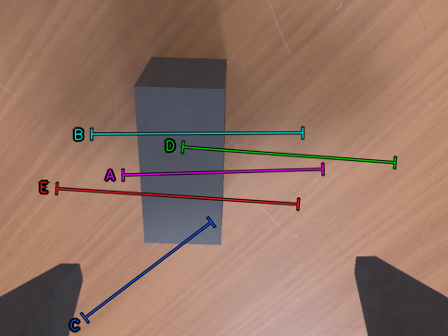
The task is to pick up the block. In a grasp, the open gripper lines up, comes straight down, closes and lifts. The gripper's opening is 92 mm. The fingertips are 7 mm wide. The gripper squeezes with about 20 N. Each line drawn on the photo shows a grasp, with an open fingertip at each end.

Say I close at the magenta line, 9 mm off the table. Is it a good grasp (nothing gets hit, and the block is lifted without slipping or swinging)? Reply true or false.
true
